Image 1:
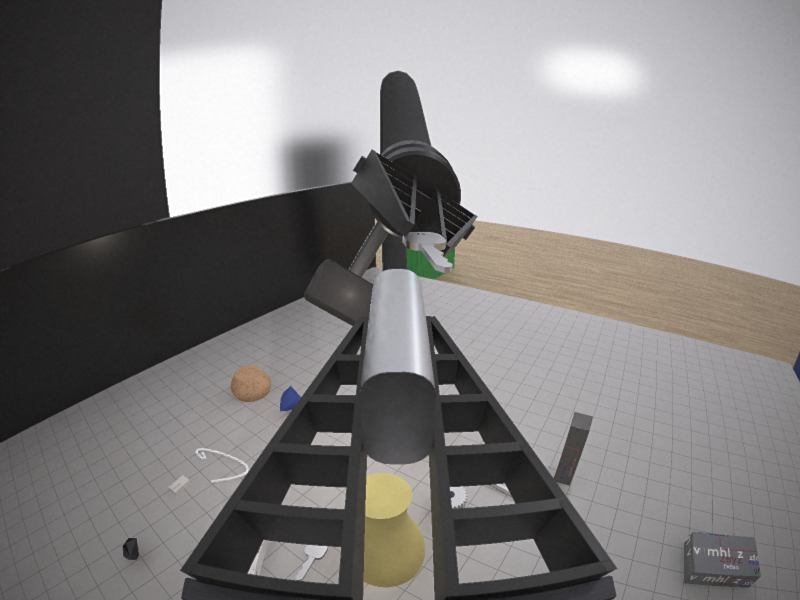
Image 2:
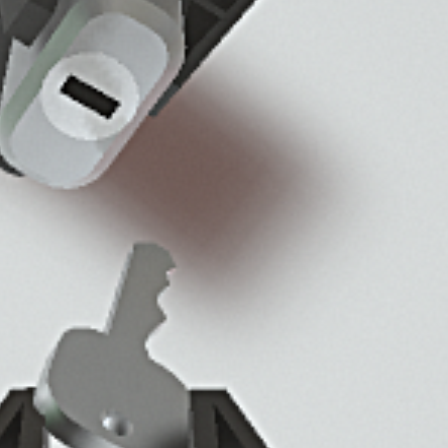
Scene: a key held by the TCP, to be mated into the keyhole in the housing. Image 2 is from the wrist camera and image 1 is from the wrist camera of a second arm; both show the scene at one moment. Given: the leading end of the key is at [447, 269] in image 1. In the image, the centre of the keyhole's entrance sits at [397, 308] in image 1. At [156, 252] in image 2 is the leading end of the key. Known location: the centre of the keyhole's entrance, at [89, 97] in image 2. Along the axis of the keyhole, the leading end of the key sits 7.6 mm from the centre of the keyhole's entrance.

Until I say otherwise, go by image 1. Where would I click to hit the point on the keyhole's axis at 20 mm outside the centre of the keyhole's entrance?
[397, 285]
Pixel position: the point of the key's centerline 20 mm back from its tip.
[433, 252]
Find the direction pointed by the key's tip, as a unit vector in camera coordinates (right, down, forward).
[0.19, 0.44, -0.88]
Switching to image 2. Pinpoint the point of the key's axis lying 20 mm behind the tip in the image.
[137, 325]
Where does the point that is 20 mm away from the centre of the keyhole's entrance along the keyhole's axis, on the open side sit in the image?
[85, 170]
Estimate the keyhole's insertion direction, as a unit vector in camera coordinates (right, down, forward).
[-0.03, -0.64, 0.77]
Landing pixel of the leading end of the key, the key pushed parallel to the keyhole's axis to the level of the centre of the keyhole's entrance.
[155, 223]
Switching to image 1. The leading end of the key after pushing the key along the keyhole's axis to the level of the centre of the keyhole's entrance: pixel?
[449, 277]
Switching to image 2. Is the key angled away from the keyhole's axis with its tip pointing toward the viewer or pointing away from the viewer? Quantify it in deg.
6° away
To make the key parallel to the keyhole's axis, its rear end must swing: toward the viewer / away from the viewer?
Away
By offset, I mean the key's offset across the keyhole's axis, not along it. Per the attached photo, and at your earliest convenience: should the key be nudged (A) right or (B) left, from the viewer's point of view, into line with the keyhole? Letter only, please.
B
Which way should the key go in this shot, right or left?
It should go left.
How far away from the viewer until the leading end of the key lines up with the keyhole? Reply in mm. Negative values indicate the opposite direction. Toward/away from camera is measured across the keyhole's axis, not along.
-21
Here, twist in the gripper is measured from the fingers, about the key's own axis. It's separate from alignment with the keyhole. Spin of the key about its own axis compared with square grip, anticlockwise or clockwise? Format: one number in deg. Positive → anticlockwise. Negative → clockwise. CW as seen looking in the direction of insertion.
-29
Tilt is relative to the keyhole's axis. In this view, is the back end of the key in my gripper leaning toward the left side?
Yes
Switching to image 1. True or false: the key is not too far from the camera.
True
